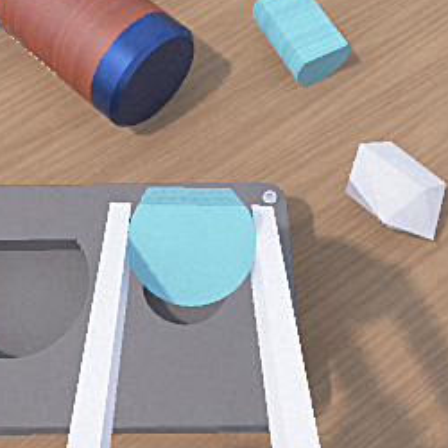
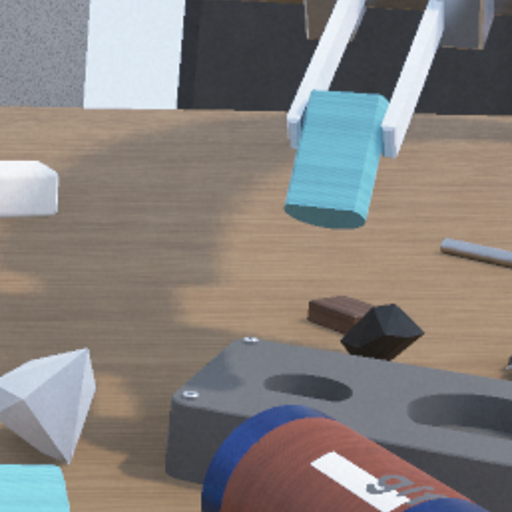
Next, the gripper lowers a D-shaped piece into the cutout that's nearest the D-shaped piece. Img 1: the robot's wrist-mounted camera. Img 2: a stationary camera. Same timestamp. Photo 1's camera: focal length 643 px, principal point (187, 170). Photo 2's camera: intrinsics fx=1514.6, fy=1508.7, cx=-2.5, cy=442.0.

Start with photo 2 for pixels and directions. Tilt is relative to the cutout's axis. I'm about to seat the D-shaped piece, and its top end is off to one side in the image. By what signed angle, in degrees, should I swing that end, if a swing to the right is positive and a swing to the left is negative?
-5°

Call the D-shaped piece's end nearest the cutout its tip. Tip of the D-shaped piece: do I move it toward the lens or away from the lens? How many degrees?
Away from the lens, 30°

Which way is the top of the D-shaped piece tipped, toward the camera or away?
away

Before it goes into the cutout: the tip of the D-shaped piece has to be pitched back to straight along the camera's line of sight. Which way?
Away from the lens

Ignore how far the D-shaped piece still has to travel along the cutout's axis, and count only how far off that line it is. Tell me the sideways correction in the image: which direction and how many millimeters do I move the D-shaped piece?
Right, 1.2 mm

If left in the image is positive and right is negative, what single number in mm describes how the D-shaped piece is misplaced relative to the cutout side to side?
+1.2 mm

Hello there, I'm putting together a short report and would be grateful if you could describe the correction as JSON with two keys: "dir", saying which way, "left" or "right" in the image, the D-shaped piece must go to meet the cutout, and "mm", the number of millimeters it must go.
{"dir": "right", "mm": 1.2}
